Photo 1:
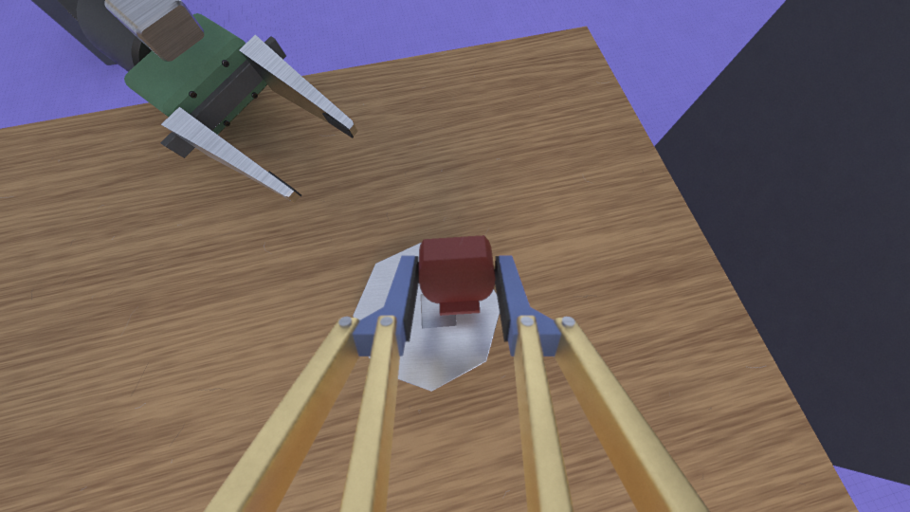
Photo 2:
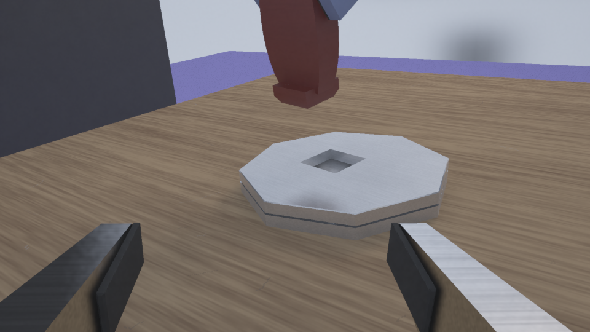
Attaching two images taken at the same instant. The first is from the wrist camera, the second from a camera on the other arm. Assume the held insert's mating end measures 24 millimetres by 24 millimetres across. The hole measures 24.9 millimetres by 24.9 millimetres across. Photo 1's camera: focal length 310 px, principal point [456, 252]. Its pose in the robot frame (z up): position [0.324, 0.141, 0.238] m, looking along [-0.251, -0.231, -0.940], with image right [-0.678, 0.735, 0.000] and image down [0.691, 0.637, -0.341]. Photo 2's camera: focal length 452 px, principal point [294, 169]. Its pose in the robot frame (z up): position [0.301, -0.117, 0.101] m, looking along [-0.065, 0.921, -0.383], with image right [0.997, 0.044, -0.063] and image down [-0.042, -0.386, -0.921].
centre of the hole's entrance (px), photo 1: [438, 309]
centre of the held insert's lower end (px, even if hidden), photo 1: [459, 297]
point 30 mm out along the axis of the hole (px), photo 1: [435, 301]
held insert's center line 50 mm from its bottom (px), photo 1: [456, 265]
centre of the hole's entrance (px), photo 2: [332, 160]
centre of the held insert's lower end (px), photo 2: [307, 99]
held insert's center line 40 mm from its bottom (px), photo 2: [298, 20]
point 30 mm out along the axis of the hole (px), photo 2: [331, 105]
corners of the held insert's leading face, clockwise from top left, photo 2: [281, 102], [307, 90], [333, 96], [307, 108]
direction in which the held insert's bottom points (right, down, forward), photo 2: [0.13, 0.87, 0.47]
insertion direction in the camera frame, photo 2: [0.06, 0.92, 0.38]
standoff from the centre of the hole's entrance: 31 mm
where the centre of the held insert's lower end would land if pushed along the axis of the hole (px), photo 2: [310, 155]
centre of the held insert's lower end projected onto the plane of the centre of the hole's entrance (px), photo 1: [458, 306]
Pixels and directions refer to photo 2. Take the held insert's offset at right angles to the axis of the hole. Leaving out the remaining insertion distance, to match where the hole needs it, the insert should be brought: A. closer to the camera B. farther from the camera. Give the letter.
A
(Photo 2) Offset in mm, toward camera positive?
-9 mm
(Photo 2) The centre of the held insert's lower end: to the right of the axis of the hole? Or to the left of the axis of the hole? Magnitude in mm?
left, 12 mm
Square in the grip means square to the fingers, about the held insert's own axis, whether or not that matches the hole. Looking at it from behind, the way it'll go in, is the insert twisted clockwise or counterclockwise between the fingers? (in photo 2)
counterclockwise
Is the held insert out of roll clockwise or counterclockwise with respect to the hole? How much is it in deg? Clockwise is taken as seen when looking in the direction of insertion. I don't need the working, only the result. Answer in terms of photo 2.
clockwise, 1°
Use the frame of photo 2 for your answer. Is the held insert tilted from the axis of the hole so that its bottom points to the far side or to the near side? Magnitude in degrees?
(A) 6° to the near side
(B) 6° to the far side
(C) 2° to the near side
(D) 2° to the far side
B
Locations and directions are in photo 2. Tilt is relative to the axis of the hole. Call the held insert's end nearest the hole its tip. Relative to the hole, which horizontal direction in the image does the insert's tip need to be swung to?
Left
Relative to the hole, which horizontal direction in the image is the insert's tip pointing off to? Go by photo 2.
Right
